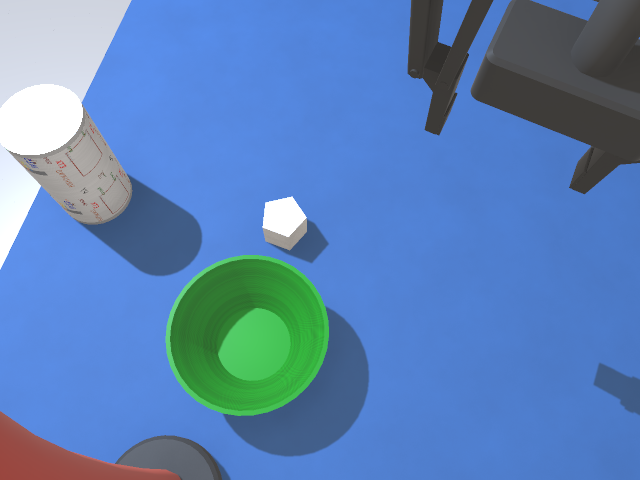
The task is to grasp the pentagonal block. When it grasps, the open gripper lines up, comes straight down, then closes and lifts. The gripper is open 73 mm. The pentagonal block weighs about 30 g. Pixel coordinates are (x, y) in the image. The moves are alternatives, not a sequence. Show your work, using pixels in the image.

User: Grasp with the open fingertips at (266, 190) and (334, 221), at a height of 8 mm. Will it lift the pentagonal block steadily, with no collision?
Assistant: Way in: clear.
The fingers overlap it by 23 mm from their tips.
They only catch its edge, so the first finger pushes it aside.
Answer: No.

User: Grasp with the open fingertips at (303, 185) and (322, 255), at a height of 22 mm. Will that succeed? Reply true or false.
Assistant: Way in: clear.
The fingers overlap it by 9 mm from their tips.
They only catch its edge, so the first finger pushes it aside.
Answer: false

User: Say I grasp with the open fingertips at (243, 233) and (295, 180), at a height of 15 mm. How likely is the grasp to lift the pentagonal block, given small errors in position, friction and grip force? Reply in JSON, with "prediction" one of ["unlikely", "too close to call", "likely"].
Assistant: Way in: clear.
The fingers overlap it by 16 mm from their tips.
They only catch its edge, so the first finger pushes it aside.
Answer: {"prediction": "unlikely"}
